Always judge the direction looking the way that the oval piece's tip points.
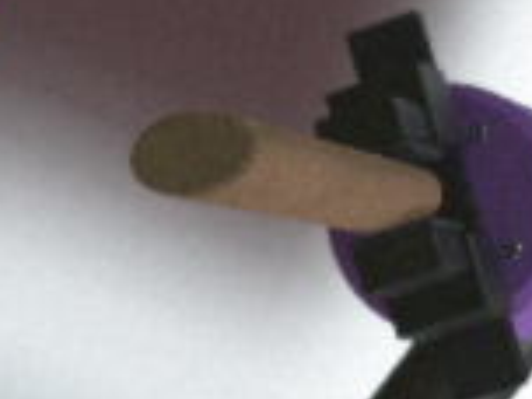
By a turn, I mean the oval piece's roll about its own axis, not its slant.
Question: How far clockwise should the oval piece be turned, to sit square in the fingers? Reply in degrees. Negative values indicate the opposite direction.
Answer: 8.3
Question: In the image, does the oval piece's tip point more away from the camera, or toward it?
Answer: Toward
